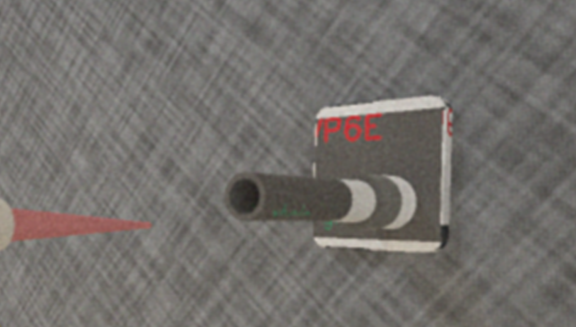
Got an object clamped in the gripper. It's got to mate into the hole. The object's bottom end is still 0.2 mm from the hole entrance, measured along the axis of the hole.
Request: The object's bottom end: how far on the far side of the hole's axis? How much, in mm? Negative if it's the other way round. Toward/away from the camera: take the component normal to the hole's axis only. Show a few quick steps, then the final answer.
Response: Leading end at x=149, y=225, hole at x=244, y=196
Gap along the axis ≈ 0.2 mm
Pushed straight in, it lands at x=150, y=225
Its miss has a component of 93.2 px to the far side
Scale that way ≈ 3.35 px/mm
Offset = 93.2 / 3.35 = 27.8 mm
So: +27.8
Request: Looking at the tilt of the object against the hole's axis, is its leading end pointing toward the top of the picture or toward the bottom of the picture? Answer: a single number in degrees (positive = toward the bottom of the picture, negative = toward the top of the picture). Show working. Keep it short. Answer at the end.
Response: Leading end at x=149, y=225
30 mm back along its center line: x=64, y=224
If it were straight, that would be at x=55, y=225
The difference has a component of 0.7 px toward the top of the picture
At about 4.59 px/mm, that's 0.7 / 4.59 = 0.2 mm
Its tail end leans asin(0.2 / 30) = 0° that way
So: 0
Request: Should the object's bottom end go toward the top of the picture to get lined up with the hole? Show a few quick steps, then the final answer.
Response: Leading end at x=149, y=225, hole at x=244, y=196
Gap along the axis ≈ 0.2 mm
Pushed straight in, it lands at x=150, y=225
Its miss has a component of 30.6 px toward the bottom of the picture
Scale that way ≈ 4.3 px/mm
Offset = 30.6 / 4.3 = 7.1 mm
So: Yes
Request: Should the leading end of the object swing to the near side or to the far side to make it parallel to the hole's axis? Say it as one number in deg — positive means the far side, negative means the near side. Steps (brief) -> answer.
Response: Leading end at x=149, y=225
30 mm back along its center line: x=64, y=224
If it were straight, that would be at x=55, y=225
The difference has a component of 7.8 px to the near side
At about 2.96 px/mm, that's 7.8 / 2.96 = 2.6 mm
Its tail end leans asin(2.6 / 30) = 5° that way, so its leading end points to the far side
So: -5
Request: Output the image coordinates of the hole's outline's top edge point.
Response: x=244, y=177
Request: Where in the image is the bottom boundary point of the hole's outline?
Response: x=243, y=214
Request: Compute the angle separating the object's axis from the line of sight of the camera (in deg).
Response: 38 deg
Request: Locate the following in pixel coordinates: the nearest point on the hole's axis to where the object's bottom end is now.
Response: x=243, y=196
